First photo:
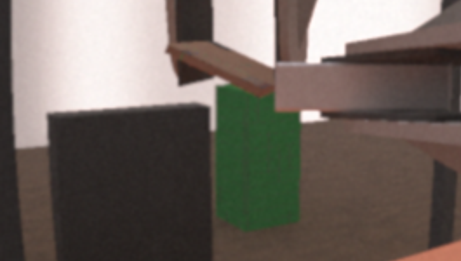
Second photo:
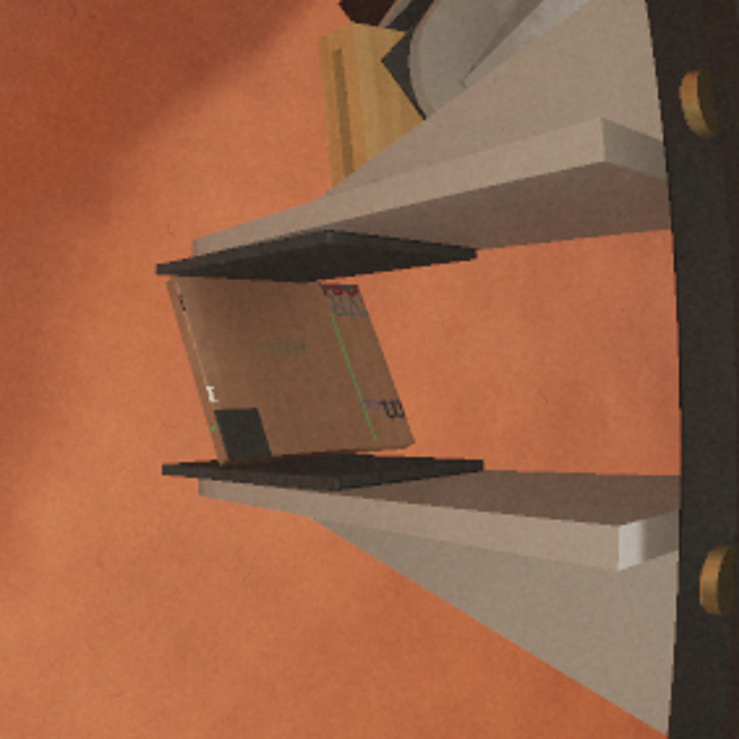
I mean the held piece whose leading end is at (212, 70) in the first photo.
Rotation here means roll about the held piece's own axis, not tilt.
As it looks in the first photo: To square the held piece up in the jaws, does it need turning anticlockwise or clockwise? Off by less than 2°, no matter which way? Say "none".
Anticlockwise
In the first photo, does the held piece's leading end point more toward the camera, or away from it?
Toward
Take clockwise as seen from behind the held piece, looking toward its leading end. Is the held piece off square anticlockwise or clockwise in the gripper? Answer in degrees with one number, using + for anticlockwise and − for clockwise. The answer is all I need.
24
